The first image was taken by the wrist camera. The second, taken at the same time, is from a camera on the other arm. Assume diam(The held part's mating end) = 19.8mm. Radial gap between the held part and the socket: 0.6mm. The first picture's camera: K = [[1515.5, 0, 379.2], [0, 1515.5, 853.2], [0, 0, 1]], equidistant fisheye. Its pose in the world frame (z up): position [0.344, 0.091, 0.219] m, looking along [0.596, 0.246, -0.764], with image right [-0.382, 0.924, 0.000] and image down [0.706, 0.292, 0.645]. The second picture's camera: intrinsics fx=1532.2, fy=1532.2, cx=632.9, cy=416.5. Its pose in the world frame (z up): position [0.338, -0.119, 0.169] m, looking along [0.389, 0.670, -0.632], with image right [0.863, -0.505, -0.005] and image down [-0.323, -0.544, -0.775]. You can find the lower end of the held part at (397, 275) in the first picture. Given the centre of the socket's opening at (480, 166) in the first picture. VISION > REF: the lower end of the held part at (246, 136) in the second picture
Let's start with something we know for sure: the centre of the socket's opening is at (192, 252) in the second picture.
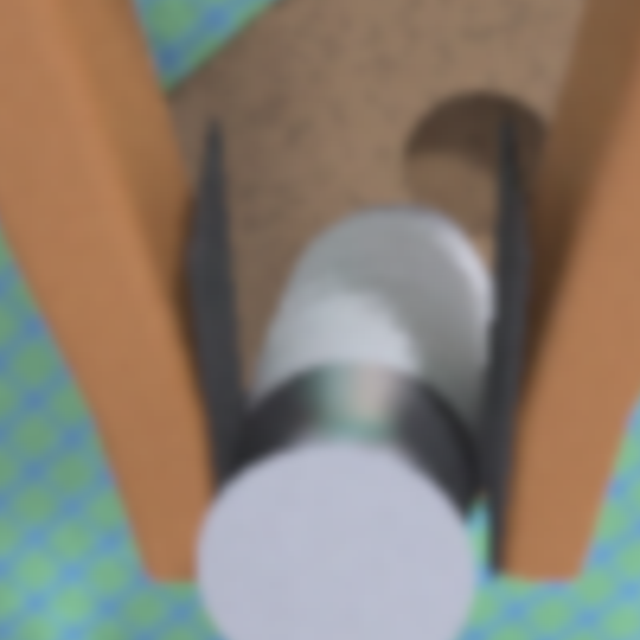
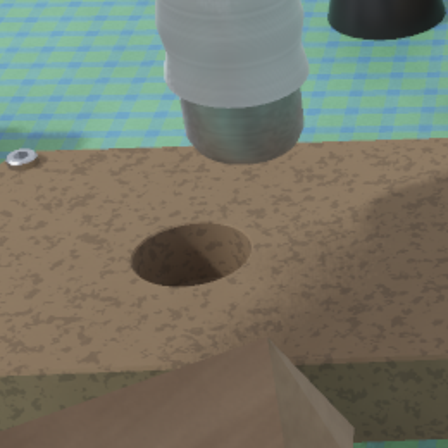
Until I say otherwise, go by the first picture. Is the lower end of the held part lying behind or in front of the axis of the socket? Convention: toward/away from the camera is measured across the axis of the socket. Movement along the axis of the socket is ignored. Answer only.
behind
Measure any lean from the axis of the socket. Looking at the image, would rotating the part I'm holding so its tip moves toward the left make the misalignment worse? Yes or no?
No
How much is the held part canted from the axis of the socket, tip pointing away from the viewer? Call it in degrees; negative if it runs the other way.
+1
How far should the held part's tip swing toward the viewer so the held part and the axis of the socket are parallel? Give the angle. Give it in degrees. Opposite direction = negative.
+1
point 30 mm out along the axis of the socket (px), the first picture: (496, 228)
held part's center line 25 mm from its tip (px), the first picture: (382, 346)
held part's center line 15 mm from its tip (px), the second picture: (235, 57)
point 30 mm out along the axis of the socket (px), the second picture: (158, 102)
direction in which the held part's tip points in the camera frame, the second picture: [-0.05, 0.74, 0.67]
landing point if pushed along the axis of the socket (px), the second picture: (268, 253)
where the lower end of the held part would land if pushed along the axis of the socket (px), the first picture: (395, 221)
